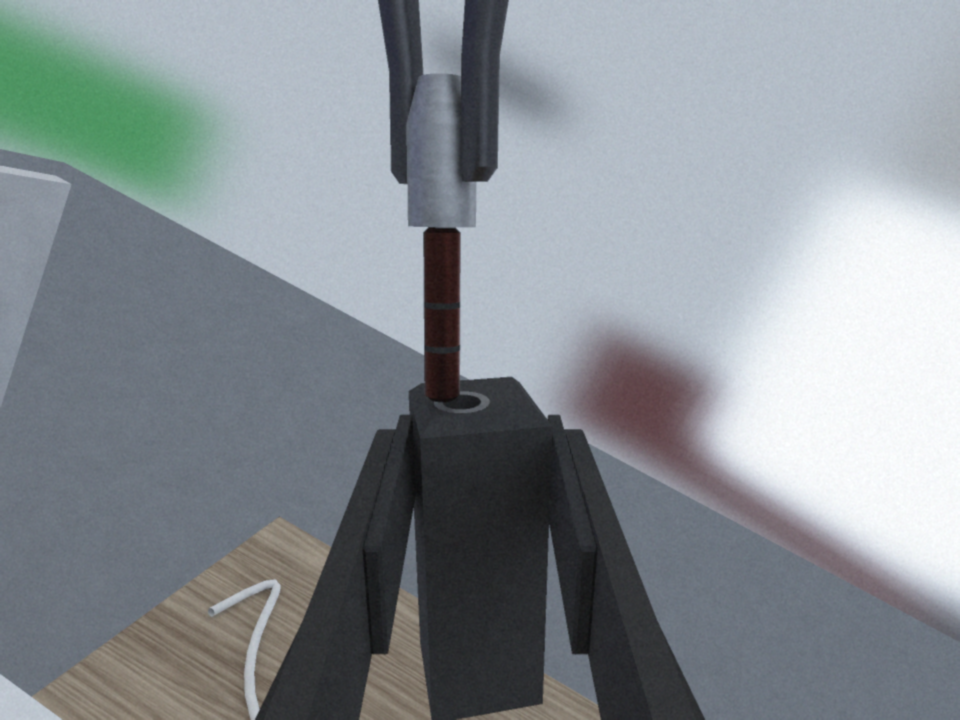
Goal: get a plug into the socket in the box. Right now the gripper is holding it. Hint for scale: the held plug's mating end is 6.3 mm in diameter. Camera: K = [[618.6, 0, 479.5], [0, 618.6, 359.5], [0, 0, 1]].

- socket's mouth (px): [461, 402]
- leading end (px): [442, 398]
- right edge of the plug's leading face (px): [454, 398]
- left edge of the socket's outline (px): [442, 402]
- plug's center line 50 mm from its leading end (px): [441, 98]
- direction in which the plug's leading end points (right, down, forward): [-0.01, 0.97, 0.23]
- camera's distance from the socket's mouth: 11.3 cm
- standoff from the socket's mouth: 1.5 mm
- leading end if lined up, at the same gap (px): [461, 394]
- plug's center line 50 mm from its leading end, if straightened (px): [433, 94]
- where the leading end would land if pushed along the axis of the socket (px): [442, 406]
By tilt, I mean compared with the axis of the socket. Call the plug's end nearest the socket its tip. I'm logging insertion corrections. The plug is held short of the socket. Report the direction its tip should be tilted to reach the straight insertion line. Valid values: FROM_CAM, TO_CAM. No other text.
FROM_CAM
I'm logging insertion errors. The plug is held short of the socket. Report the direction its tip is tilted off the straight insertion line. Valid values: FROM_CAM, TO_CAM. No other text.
TO_CAM
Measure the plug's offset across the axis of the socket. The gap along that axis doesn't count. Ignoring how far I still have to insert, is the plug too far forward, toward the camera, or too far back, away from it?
It's too far forward.
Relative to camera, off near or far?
Near
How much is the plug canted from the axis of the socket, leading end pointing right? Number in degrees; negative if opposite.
-1
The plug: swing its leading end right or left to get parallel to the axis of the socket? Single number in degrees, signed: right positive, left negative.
1
